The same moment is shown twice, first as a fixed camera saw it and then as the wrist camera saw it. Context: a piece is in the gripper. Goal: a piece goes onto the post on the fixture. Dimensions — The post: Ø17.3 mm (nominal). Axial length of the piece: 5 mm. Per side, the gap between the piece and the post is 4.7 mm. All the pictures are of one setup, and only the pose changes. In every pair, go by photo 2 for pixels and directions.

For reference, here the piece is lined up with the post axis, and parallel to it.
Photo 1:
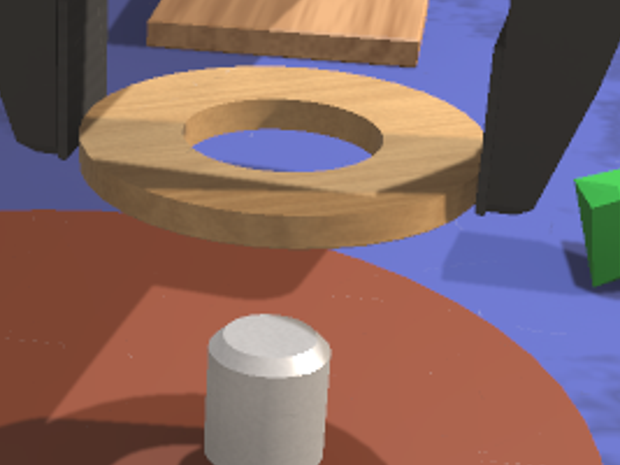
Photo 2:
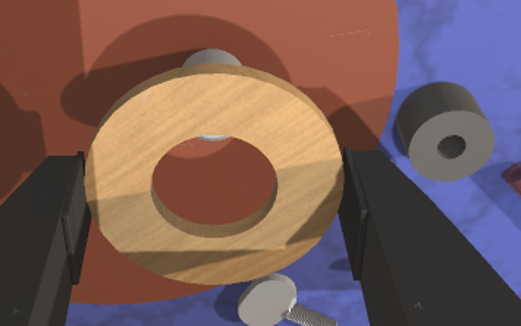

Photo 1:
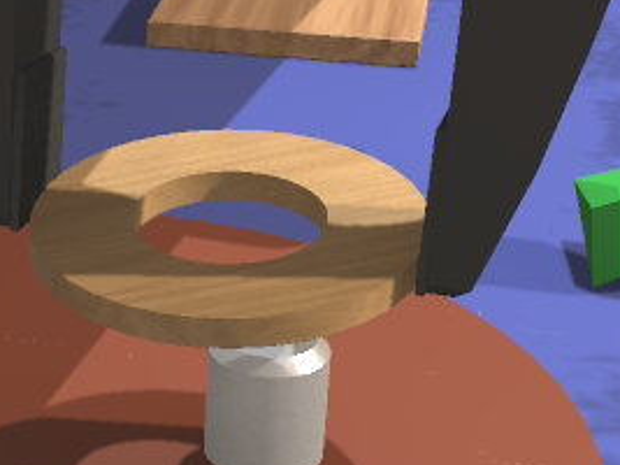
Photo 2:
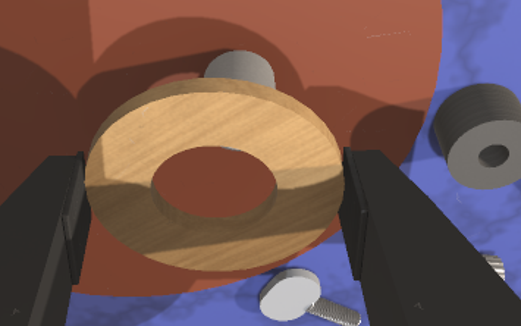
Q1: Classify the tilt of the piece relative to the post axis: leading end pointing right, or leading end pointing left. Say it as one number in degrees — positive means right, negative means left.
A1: 1.2
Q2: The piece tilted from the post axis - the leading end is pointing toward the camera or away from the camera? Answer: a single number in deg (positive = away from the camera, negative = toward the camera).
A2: -4.6
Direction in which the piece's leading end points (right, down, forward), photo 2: [0.03, -0.69, 0.72]

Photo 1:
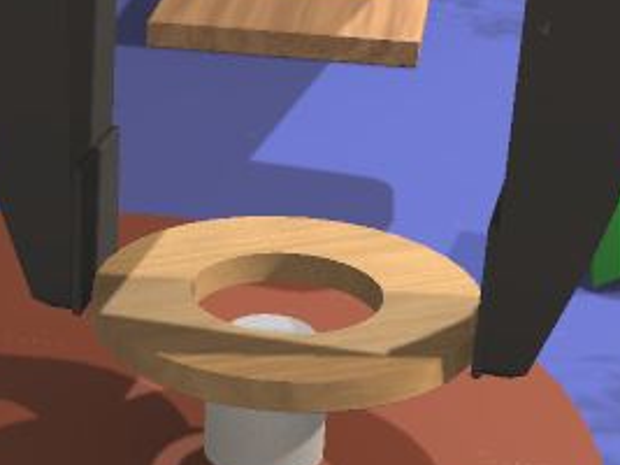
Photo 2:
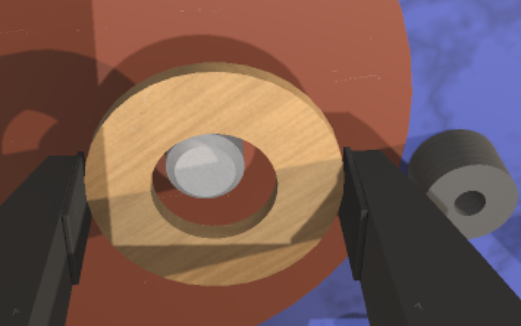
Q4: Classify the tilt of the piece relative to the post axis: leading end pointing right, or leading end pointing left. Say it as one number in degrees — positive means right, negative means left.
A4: 0.5
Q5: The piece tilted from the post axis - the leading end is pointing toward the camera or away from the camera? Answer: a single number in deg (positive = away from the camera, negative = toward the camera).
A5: 1.1
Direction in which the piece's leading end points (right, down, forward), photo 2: [0.01, -0.53, 0.85]

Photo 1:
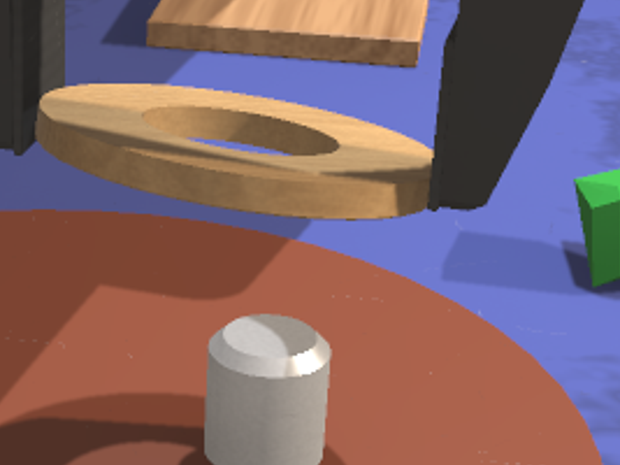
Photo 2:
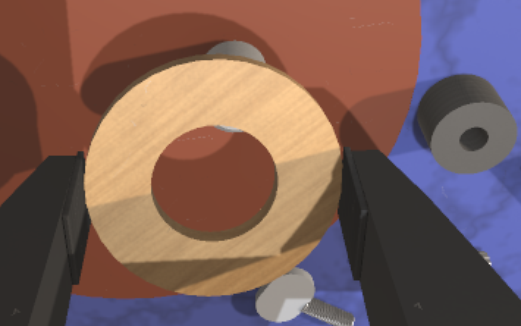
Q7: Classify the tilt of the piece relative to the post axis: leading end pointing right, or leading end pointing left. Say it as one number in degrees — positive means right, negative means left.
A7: -4.5
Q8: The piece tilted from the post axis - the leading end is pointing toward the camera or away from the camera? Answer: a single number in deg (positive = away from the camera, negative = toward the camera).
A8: 11.0
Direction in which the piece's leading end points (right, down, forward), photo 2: [-0.07, -0.37, 0.93]

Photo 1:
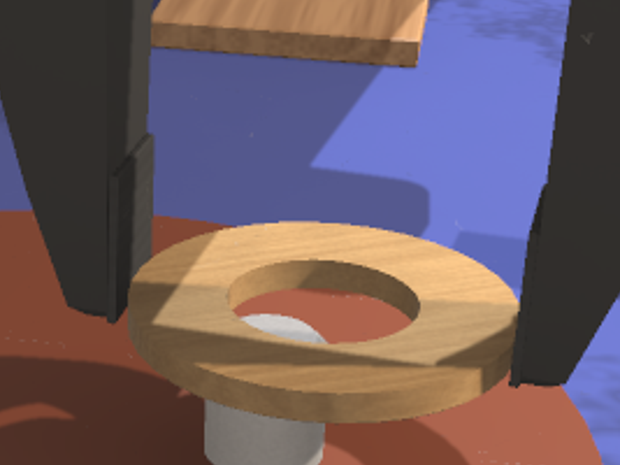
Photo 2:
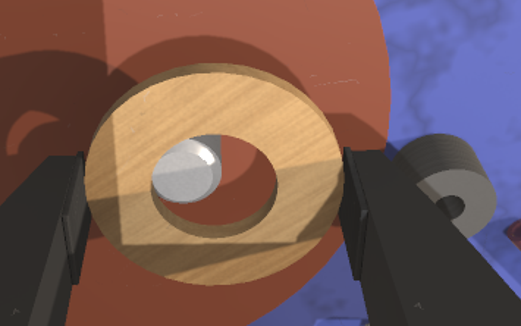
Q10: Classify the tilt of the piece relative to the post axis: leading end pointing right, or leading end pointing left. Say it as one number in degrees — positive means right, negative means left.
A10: 0.4
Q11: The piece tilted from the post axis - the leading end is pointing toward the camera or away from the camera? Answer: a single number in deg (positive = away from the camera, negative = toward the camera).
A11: 0.5
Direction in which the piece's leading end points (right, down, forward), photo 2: [0.01, -0.54, 0.84]

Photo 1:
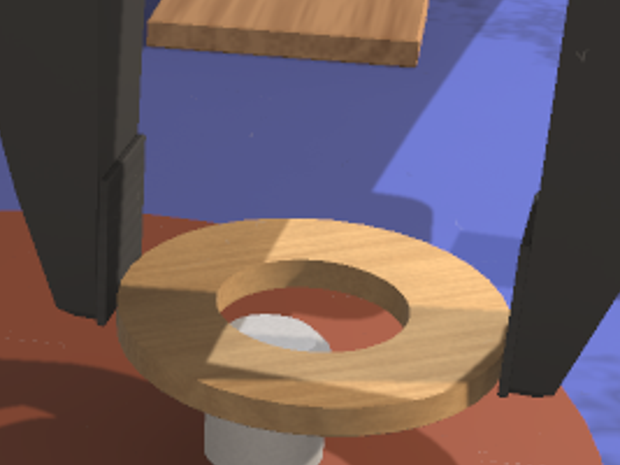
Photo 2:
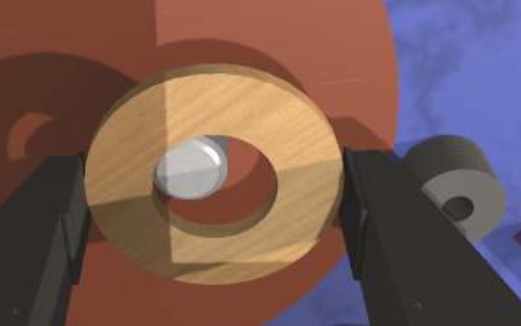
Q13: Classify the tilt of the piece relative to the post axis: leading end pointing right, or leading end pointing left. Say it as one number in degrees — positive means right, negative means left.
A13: -1.3
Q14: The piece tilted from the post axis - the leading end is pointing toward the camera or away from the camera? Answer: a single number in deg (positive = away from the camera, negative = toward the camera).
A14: -1.8
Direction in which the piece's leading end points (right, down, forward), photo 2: [0.00, -0.54, 0.84]
